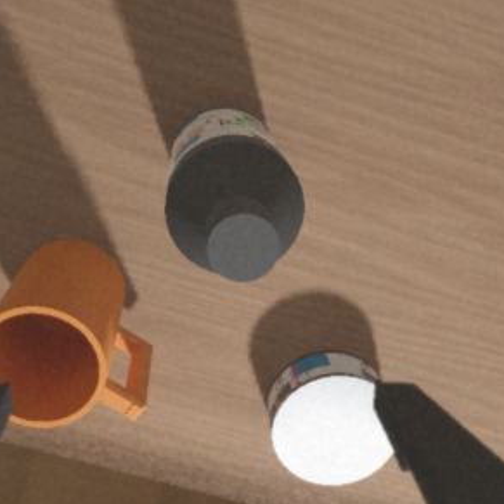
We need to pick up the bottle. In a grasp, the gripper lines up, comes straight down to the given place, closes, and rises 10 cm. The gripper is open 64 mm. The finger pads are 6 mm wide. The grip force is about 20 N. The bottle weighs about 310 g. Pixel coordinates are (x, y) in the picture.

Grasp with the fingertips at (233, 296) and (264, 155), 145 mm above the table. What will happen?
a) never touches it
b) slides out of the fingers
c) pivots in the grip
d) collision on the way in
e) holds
e
